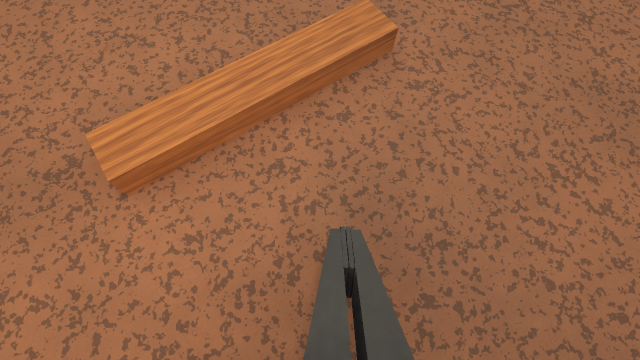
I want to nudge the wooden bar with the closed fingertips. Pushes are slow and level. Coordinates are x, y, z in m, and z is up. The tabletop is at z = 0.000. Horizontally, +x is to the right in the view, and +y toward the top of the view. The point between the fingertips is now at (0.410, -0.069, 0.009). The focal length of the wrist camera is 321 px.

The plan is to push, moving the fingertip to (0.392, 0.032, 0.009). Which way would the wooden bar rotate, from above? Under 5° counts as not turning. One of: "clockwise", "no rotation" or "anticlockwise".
anticlockwise

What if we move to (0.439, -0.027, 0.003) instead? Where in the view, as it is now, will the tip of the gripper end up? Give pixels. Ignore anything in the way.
(409, 146)

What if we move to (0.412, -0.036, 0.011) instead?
(348, 155)

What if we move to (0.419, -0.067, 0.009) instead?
(370, 237)
